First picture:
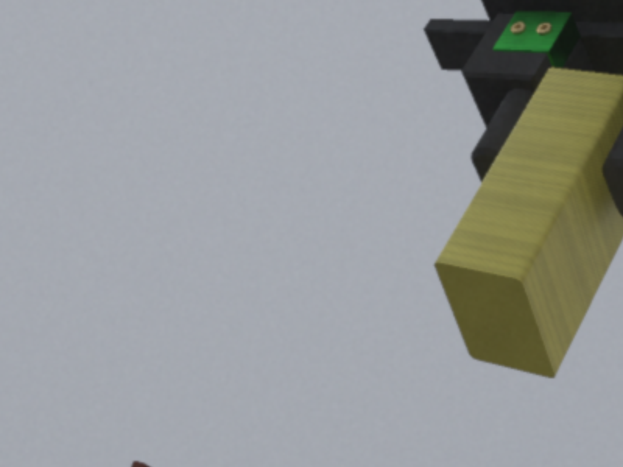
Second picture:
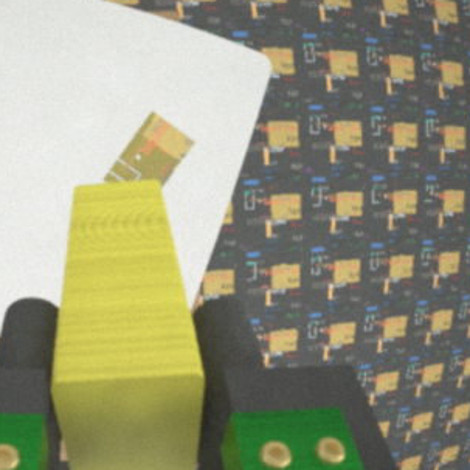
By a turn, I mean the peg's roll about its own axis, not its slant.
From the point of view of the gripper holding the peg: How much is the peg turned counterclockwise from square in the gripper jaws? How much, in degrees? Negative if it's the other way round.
5
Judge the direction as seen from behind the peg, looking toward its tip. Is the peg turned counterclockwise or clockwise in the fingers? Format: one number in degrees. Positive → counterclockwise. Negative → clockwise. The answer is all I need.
5
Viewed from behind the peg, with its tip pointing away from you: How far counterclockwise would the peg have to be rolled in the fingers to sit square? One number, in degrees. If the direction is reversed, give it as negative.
-5
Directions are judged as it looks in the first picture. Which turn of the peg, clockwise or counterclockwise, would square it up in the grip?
Counterclockwise
